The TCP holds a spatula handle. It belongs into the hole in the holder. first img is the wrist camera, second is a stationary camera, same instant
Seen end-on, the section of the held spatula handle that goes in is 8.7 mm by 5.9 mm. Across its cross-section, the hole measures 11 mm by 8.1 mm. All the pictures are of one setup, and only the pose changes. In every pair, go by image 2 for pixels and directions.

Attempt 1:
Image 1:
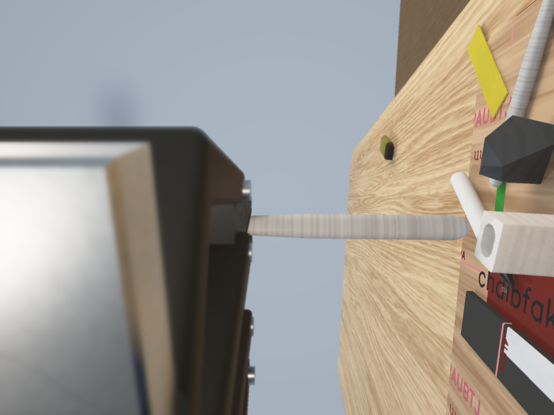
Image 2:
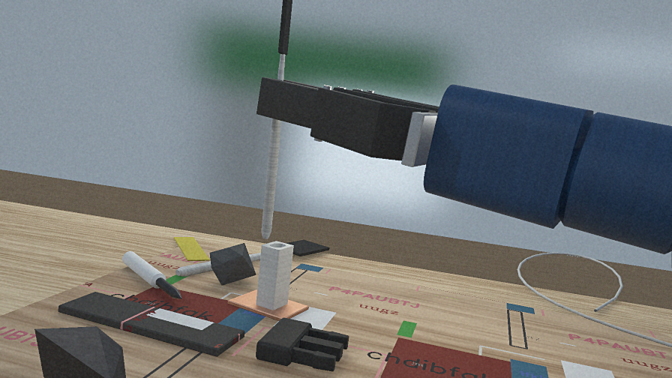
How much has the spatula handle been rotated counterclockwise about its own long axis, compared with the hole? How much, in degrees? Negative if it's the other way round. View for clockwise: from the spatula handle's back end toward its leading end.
29
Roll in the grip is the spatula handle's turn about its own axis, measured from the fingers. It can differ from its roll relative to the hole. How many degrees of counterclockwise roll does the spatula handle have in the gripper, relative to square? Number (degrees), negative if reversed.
29
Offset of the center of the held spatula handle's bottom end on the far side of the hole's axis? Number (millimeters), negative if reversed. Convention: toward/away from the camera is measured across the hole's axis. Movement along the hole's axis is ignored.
5.8
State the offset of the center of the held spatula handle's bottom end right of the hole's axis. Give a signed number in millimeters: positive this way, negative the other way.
-7.7
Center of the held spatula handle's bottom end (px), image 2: [265, 237]
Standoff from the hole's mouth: 2.7 mm

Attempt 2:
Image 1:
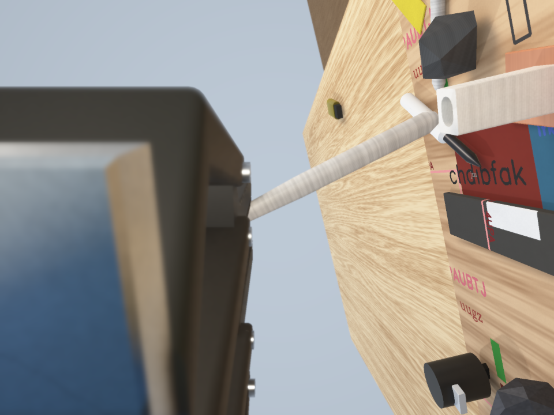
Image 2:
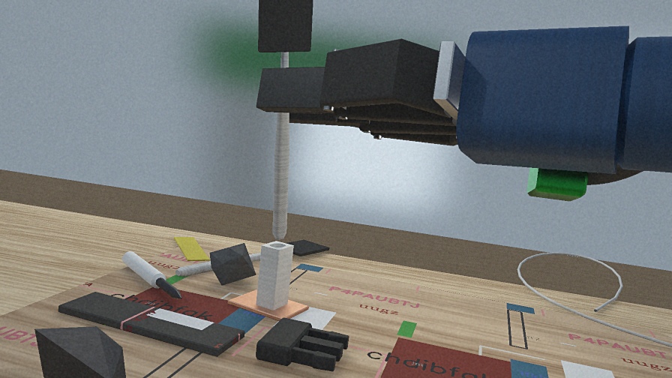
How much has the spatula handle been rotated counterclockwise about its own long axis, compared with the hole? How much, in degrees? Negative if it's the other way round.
-28
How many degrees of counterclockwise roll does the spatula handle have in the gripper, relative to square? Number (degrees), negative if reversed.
-26
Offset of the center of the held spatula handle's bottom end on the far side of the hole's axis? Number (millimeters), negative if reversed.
-1.5
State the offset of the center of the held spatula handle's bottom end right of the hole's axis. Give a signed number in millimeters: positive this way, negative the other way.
0.5
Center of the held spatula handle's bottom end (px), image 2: [279, 238]
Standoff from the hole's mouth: 4.9 mm

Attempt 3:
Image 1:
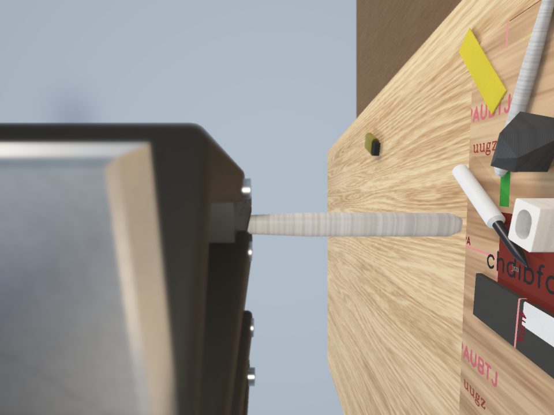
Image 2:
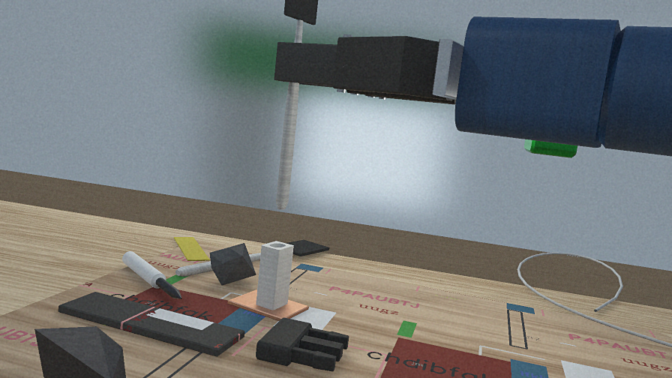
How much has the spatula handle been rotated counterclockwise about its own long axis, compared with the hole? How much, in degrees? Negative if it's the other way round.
0
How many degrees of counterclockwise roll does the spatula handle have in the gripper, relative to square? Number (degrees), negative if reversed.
0
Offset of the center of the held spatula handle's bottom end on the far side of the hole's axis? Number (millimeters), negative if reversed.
0.0
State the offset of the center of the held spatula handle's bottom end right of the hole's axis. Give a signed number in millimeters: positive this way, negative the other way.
0.0
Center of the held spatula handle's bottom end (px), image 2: [281, 208]
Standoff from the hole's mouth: 22.6 mm

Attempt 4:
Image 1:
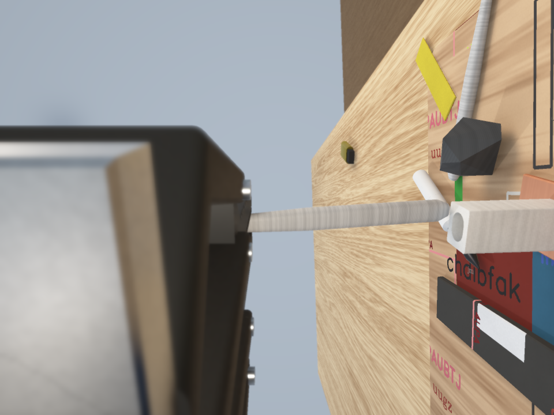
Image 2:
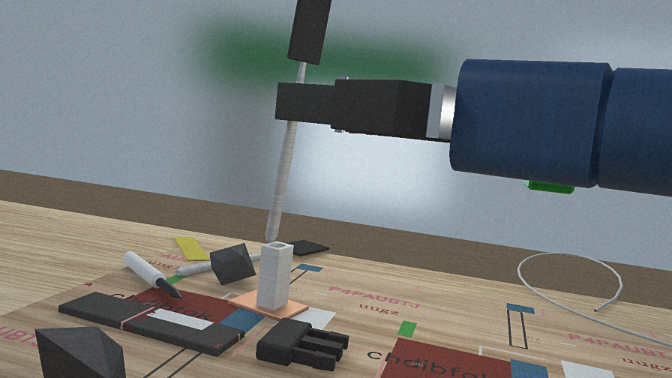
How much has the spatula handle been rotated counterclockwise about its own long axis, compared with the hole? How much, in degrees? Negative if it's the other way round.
-2
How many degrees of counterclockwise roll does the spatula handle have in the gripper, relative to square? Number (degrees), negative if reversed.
0
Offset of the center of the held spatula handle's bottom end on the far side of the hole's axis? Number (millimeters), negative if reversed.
8.2
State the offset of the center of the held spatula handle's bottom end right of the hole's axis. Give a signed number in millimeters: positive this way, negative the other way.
-4.9
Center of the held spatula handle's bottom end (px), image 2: [270, 240]
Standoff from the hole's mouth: 0.3 mm

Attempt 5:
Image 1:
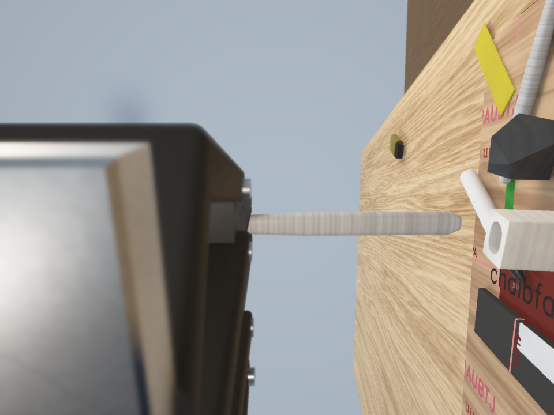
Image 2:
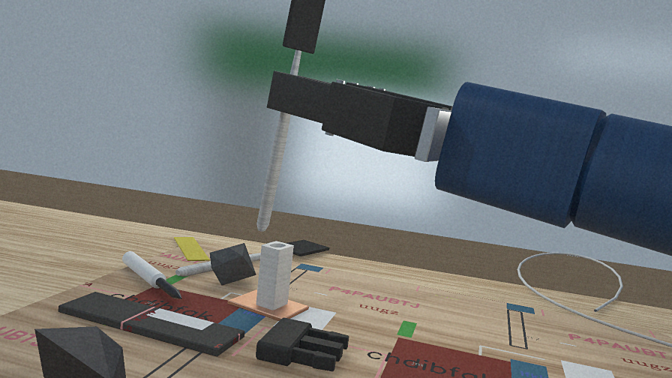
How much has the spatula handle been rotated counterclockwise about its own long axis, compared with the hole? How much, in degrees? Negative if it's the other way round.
0
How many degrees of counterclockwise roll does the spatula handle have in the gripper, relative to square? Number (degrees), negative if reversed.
0
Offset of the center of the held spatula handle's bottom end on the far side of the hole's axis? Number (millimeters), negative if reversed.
7.6
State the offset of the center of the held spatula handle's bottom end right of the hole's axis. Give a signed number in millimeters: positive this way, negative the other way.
-10.7
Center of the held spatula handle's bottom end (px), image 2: [261, 230]
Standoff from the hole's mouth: 6.7 mm

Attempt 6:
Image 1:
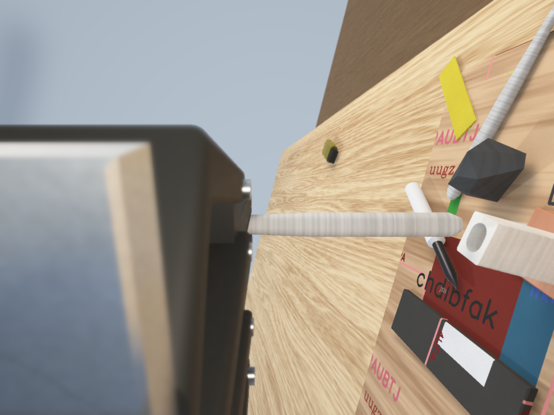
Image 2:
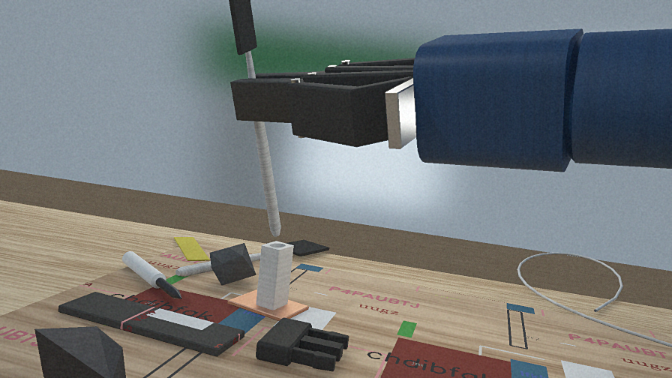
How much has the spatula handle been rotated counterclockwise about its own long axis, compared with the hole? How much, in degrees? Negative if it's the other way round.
22
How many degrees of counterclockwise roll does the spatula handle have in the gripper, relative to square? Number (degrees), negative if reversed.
22
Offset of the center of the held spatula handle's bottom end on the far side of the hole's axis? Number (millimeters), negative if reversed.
3.7
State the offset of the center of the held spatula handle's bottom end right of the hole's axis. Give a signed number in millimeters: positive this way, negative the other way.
-1.4
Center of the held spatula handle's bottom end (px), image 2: [276, 234]
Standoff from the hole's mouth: 5.6 mm
